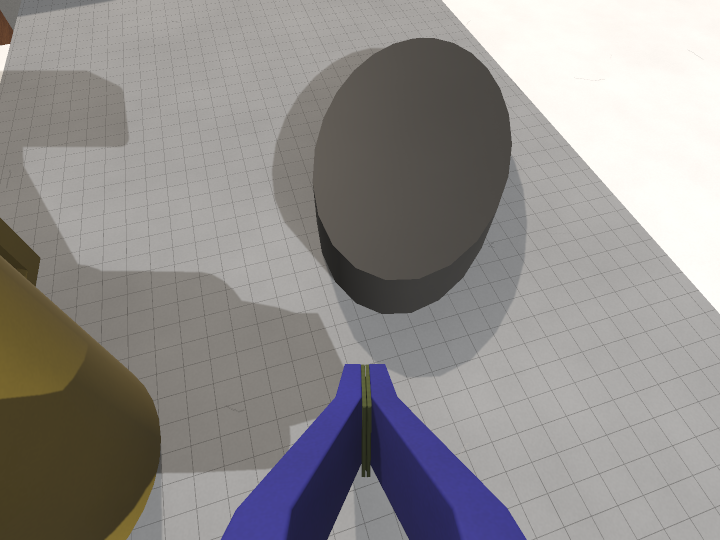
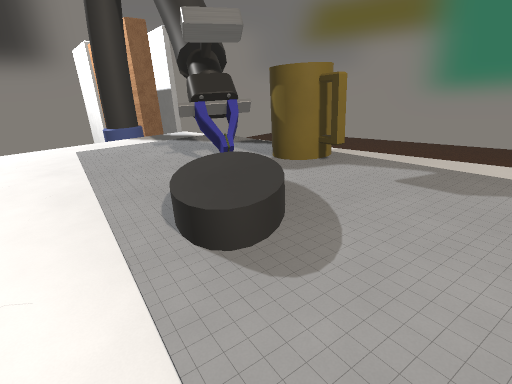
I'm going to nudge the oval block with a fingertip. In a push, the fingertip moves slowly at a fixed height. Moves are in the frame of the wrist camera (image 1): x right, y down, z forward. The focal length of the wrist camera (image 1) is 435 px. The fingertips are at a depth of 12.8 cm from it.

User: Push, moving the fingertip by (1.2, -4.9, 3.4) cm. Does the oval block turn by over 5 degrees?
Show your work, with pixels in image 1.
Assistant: The push goes from (364, 396) to (395, 238).
In image 1, it goes mostly up.
The center of mass is at (412, 152). Projected to the push's height, it's at (413, 145).
The push's line passes through the center of mass.
Pushing up, through the center of mass, slides it with almost no turn.
Answer: No

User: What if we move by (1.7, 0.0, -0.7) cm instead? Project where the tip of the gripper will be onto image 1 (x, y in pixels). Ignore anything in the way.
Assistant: (426, 403)
